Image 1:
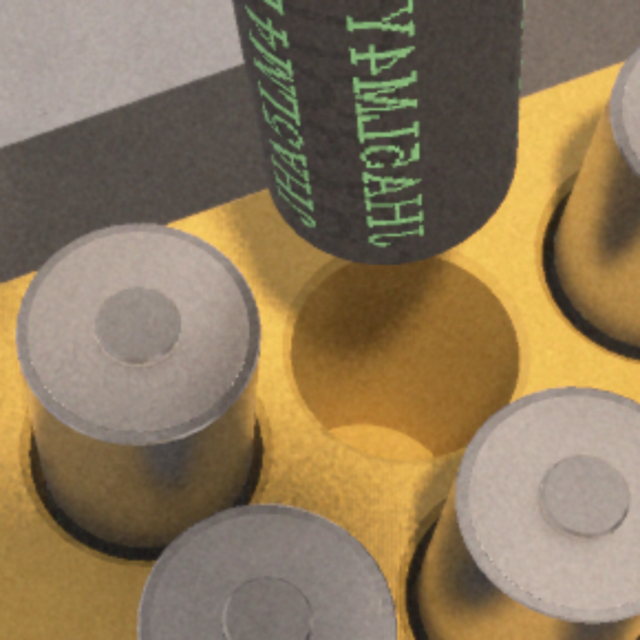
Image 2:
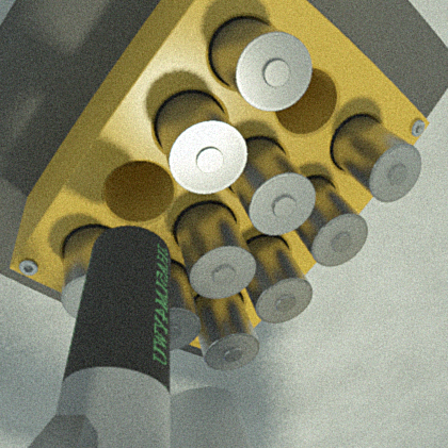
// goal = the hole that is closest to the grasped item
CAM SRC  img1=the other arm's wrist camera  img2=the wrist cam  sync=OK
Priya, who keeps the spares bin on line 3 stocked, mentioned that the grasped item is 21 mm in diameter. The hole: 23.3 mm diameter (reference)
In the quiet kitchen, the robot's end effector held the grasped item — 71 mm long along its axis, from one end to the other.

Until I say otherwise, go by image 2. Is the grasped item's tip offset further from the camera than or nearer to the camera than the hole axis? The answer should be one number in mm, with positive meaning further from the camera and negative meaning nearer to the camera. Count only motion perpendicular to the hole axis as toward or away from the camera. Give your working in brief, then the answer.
Image 2: leading end at (131, 256), hole at (139, 193)
Image 1: leading end at (390, 158), hole at (406, 349)
Let g be the gap along the axis, d the offset away from image 2's camera, and s the offset to the right in image 2
s ≈ -5.3 mm
In image 2 it looks 16.1 mm out along the axis: 0.49 g + 0.87 d + 0.03 s = 16.1
In image 1 it looks 15.0 mm out along the axis: 0.46 g - 0.87 d - 0.17 s = 15.0
Solving: g = 32.0 mm, d = 0.7 mm
Final answer: 0.7

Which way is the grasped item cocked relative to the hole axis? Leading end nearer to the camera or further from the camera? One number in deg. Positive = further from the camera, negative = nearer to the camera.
-1

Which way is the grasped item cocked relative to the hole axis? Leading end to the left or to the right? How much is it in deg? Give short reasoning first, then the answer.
Leading end at (131, 256)
50 mm back along its center line: (112, 420)
If it were straight, that would be at (154, 414)
The difference has a component of 42.4 px to the left
At about 5.48 px/mm, that's 42.4 / 5.48 = 7.7 mm
Its rear end leans asin(7.7 / 50) = 9° that way, so its leading end points to the right
Final answer: Right, 9 deg
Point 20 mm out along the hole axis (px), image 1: (432, 250)
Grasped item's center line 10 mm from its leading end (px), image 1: (384, 83)
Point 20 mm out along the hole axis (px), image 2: (145, 226)
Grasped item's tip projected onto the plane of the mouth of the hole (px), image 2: (123, 197)
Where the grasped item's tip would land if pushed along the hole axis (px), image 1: (355, 333)

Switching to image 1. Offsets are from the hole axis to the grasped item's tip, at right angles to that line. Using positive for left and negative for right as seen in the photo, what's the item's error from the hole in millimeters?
+5.3 mm

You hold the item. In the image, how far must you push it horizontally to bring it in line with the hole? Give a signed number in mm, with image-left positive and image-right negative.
-5.3 mm
